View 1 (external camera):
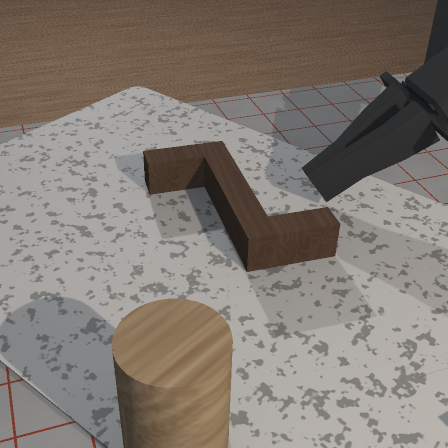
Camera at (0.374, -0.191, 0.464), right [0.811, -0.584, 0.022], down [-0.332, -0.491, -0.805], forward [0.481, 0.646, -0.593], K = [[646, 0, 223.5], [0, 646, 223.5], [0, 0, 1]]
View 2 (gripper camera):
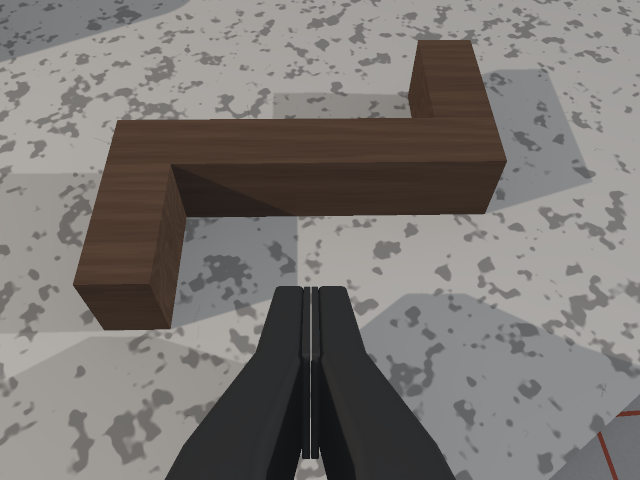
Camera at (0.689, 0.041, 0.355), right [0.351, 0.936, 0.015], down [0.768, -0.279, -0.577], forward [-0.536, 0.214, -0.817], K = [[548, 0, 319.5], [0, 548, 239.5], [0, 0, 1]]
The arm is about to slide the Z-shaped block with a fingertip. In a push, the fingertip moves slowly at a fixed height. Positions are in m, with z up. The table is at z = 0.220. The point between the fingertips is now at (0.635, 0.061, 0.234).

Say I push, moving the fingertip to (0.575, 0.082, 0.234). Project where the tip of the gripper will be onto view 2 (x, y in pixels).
(308, 142)

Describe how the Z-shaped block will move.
It slides along with almost no turn.

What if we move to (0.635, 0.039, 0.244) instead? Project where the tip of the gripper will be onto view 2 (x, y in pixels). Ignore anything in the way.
(215, 343)

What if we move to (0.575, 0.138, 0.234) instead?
(469, 103)

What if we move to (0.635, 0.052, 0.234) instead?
(274, 343)
